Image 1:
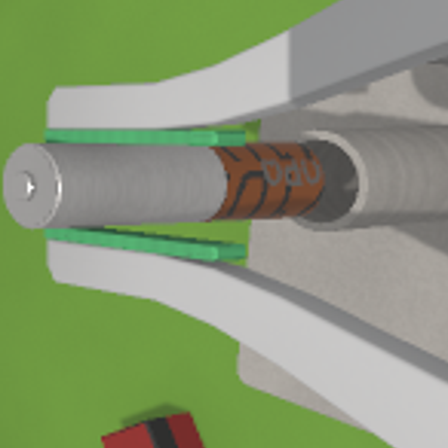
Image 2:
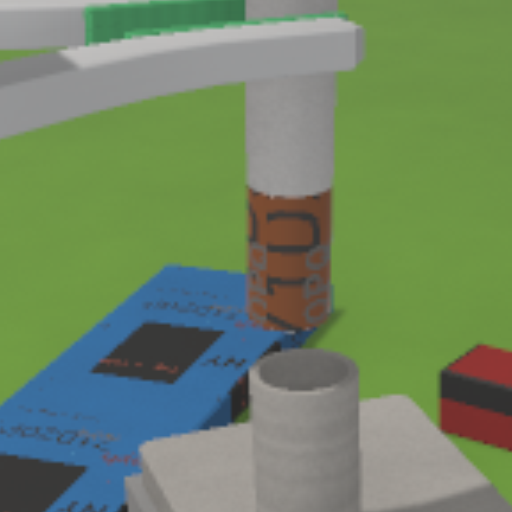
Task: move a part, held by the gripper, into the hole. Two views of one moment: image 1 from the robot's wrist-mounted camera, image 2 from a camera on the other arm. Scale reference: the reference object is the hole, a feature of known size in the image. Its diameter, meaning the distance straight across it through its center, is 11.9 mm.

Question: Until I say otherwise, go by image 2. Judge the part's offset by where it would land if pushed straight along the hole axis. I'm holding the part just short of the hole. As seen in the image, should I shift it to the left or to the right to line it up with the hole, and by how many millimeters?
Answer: To the right, 1.7 mm
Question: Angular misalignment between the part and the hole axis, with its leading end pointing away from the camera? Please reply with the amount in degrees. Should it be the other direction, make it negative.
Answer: 0.4
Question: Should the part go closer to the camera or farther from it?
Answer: Farther
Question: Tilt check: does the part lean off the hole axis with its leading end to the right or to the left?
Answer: left
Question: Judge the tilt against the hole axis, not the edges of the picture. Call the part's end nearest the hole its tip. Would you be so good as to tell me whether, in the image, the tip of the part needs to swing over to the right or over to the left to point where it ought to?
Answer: It needs to swing 2.8° over to the right.
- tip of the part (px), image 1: [291, 179]
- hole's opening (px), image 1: [318, 181]
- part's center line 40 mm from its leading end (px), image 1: [54, 185]
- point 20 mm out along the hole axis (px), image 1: [216, 188]
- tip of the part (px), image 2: [288, 316]
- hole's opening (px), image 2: [303, 371]
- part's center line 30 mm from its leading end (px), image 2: [290, 79]
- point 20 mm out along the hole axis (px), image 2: [298, 224]
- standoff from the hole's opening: 8.5 mm
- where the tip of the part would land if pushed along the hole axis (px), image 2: [290, 376]
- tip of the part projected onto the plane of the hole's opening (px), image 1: [333, 176]
